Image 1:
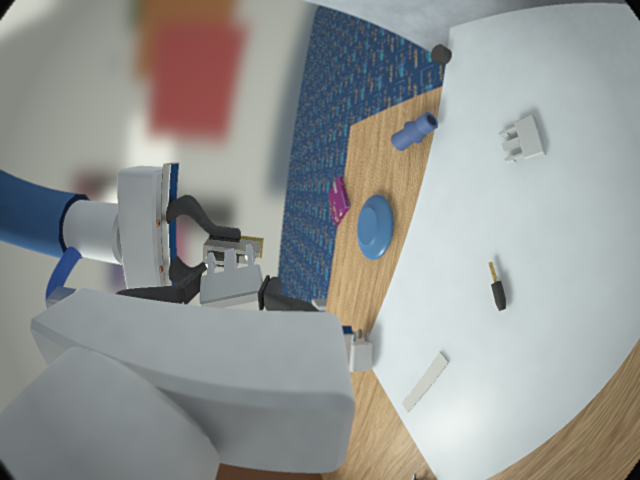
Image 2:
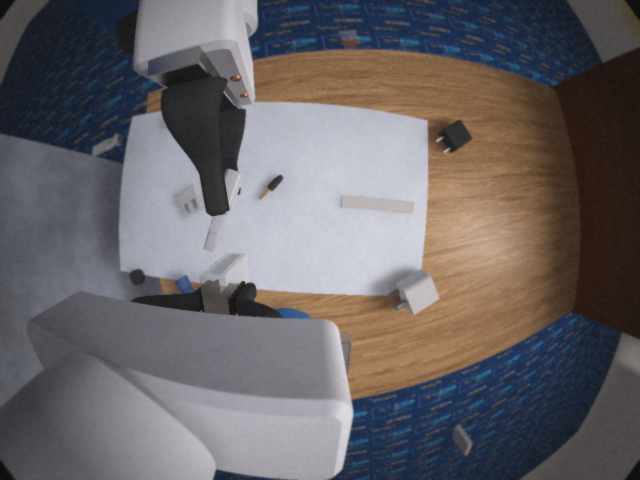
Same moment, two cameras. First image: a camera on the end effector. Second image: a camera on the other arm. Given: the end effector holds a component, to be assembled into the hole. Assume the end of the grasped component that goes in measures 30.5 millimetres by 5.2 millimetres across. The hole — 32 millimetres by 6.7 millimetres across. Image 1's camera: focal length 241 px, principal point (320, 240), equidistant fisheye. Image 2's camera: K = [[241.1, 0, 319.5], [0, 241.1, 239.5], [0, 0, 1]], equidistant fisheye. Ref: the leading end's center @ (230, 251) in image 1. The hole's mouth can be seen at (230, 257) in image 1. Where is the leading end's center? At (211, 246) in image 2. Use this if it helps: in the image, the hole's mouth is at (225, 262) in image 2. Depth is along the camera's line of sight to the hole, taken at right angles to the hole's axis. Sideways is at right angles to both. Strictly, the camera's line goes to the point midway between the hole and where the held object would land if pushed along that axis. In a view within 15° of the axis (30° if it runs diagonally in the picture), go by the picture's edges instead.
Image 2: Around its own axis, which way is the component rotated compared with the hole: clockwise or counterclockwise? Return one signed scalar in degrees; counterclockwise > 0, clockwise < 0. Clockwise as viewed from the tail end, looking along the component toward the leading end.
+17

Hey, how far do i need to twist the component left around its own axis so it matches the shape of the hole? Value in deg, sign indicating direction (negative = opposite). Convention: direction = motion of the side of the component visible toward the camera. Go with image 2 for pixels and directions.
+17

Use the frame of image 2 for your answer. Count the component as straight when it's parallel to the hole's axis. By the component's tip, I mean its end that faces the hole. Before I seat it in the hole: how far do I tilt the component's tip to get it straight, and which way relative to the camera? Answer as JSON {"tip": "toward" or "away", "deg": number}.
{"tip": "away", "deg": 3}

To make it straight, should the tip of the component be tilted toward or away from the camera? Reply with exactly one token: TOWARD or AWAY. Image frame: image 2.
AWAY

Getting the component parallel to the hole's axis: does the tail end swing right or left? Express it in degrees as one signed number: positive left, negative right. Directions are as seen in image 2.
+21

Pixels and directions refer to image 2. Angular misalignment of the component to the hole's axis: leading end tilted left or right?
left

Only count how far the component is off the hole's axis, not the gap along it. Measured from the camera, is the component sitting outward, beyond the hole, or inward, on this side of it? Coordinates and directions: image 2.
Outward

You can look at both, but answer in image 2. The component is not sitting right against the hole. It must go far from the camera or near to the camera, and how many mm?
Near to the camera, by 4.0 mm.

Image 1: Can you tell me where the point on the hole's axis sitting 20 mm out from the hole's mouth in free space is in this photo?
(224, 271)

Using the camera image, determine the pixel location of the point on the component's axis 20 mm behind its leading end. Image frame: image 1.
(230, 276)

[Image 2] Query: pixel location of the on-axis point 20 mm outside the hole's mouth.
(223, 223)

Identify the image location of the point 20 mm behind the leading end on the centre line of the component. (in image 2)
(223, 208)

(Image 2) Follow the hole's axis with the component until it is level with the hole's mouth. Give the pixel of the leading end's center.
(212, 261)

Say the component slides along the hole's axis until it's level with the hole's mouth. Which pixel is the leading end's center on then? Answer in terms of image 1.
(232, 246)
